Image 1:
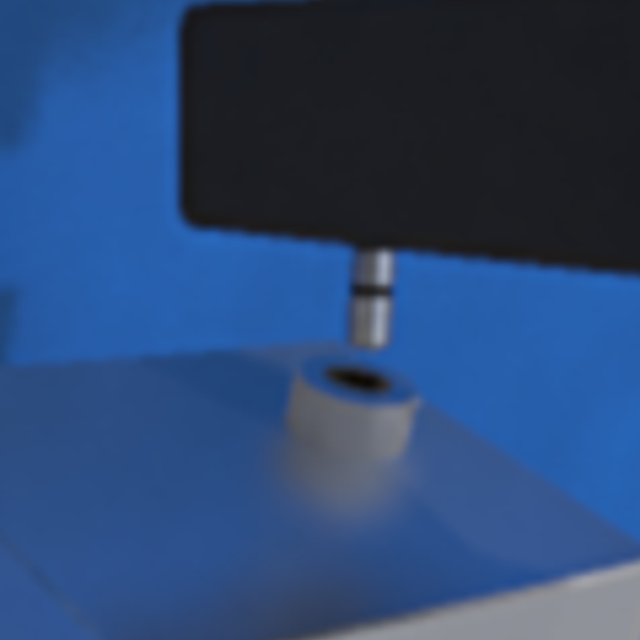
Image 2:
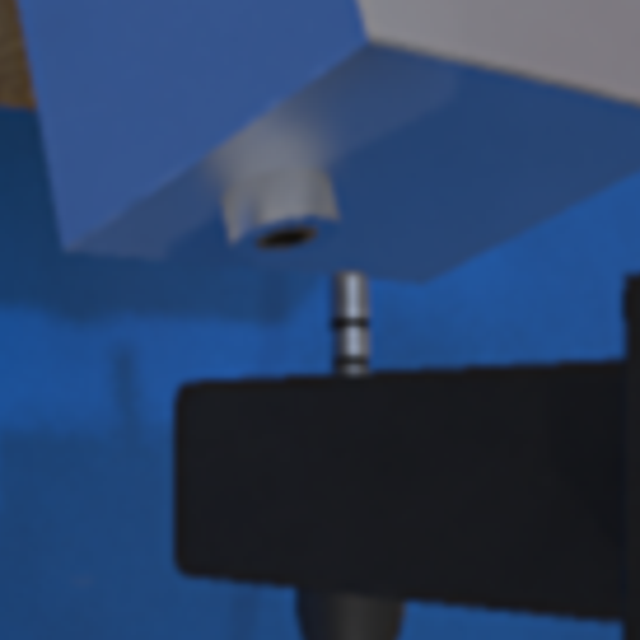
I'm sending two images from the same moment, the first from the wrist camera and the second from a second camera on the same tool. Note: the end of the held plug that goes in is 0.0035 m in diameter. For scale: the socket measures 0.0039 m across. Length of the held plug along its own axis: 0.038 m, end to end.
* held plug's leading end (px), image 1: [367, 348]
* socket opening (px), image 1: [358, 380]
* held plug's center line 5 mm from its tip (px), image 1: [371, 285]
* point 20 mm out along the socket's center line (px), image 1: [409, 147]
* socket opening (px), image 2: [286, 237]
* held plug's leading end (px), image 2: [348, 273]
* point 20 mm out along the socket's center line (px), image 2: [329, 447]
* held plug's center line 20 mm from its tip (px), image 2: [351, 494]
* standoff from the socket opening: 4.6 mm
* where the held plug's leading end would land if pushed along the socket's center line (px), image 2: [337, 225]
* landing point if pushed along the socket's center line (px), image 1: [354, 402]
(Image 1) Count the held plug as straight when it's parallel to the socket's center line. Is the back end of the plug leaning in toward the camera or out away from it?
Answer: away
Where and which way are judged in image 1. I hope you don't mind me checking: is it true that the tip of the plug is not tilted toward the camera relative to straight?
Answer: No
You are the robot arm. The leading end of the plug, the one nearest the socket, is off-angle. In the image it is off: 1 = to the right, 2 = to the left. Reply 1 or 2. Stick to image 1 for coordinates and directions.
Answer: 1
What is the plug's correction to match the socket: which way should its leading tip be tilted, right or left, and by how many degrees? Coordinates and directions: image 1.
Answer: Left, 9 degrees
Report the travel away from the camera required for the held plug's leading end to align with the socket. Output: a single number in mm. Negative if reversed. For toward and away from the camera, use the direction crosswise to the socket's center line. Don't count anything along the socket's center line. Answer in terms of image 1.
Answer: 4.9
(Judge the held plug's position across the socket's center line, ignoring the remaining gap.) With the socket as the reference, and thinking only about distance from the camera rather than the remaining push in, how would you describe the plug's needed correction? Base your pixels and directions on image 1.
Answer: Further from the camera
